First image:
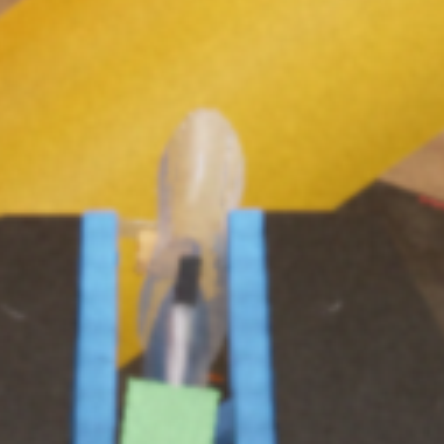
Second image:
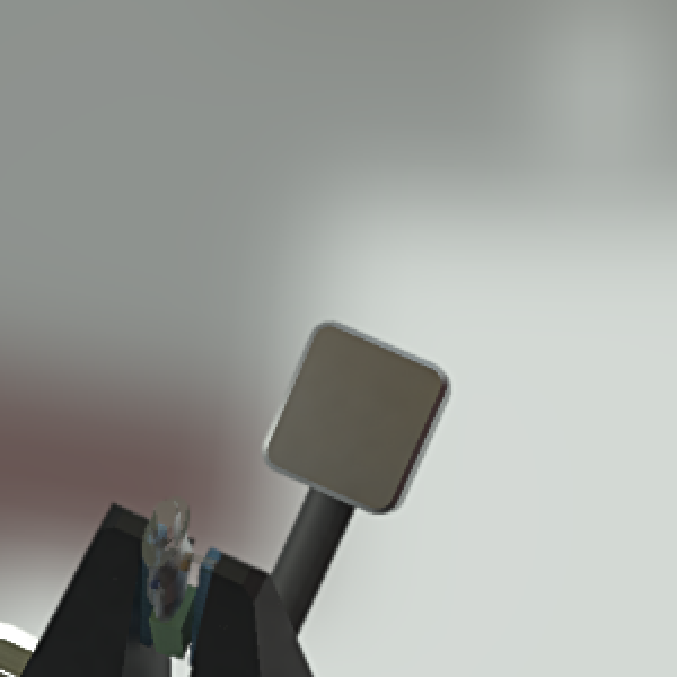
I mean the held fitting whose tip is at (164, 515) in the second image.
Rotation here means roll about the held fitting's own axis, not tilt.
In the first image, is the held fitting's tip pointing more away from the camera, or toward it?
Away
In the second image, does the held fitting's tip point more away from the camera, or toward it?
Toward
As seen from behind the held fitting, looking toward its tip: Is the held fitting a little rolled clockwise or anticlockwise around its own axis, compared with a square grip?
Clockwise
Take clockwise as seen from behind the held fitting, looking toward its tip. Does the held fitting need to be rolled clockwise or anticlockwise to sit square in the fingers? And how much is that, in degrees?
Anticlockwise, 6°
